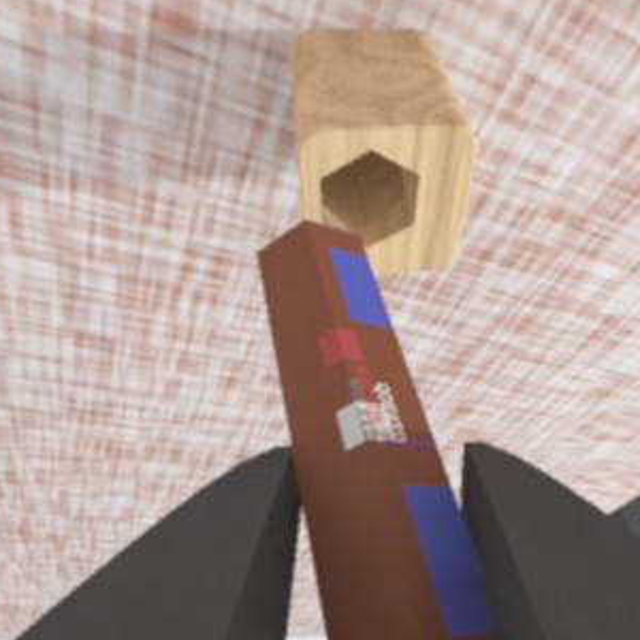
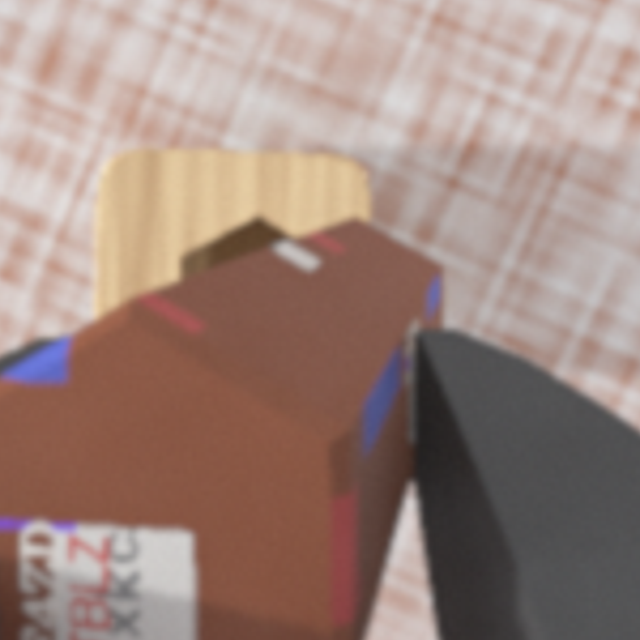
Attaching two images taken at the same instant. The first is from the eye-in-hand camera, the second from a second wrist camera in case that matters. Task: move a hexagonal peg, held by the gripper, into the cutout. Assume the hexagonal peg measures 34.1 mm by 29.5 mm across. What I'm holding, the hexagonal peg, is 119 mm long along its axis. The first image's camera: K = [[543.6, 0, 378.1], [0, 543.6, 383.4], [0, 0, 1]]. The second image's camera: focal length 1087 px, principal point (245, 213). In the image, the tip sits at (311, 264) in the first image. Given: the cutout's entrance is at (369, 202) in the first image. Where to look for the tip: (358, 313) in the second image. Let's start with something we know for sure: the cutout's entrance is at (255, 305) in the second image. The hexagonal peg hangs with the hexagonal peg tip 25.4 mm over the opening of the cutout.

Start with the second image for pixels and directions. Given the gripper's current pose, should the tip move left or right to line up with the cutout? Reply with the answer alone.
Left

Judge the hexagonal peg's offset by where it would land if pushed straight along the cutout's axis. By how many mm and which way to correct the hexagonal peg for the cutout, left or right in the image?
20.4 mm left

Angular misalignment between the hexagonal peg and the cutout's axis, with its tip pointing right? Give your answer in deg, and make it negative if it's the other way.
7

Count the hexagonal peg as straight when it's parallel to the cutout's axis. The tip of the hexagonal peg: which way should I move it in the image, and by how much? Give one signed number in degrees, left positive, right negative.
7°

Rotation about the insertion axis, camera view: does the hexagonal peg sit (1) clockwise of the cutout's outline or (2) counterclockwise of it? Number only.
2

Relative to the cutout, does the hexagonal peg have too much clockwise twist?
No.

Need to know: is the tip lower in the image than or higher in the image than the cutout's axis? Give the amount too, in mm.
Higher, 2.4 mm

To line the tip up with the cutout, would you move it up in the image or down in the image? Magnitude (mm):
Down, 2.4 mm
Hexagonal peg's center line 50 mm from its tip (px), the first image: (347, 397)
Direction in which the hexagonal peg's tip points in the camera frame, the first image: [-0.25, -0.77, 0.58]
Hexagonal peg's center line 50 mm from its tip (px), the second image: (308, 365)
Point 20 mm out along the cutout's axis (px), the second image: (244, 320)
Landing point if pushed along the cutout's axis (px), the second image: (358, 294)
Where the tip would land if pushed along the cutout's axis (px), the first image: (307, 213)
